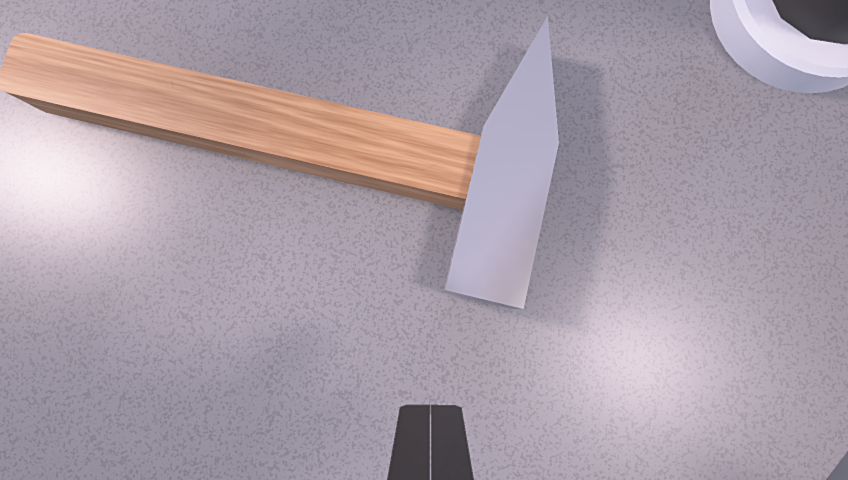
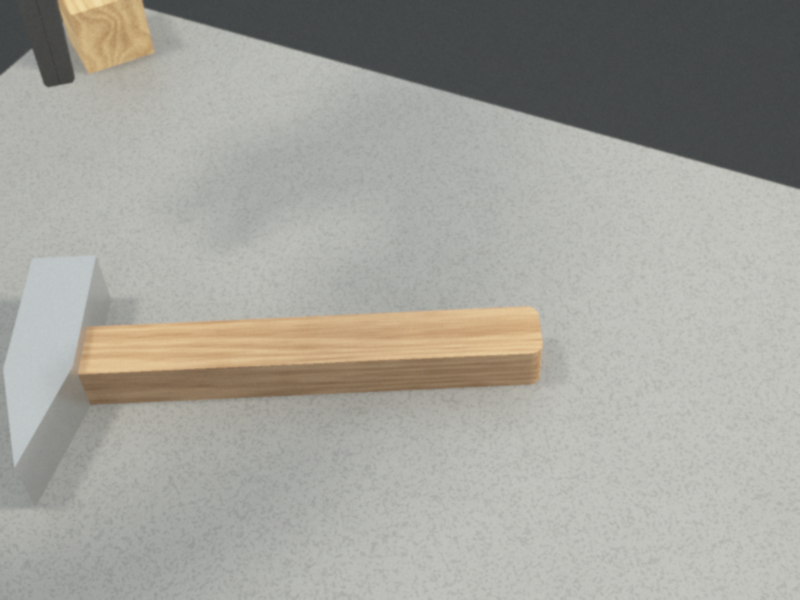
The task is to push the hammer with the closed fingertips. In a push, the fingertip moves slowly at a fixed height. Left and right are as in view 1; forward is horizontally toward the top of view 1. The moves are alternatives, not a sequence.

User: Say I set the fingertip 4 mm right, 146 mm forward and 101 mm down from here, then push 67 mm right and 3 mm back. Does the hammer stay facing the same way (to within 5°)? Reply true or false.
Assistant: false

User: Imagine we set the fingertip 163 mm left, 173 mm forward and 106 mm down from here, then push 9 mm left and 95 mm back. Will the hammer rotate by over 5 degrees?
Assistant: Yes.

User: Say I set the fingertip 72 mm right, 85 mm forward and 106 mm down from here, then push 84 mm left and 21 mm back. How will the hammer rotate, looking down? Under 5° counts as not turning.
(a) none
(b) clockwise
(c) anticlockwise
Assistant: b
